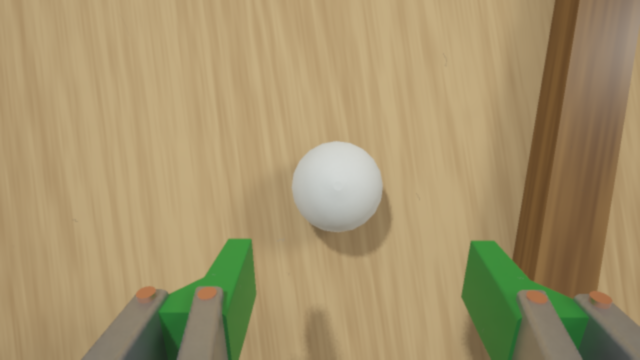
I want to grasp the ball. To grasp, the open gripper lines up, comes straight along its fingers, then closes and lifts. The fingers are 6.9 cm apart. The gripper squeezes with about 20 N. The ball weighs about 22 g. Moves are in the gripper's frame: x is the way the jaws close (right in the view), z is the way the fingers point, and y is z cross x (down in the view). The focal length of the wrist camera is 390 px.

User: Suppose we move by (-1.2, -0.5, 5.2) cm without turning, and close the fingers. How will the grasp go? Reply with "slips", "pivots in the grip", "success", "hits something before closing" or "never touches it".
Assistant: success

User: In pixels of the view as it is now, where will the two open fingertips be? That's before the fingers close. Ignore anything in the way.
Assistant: (247, 188) and (401, 189)
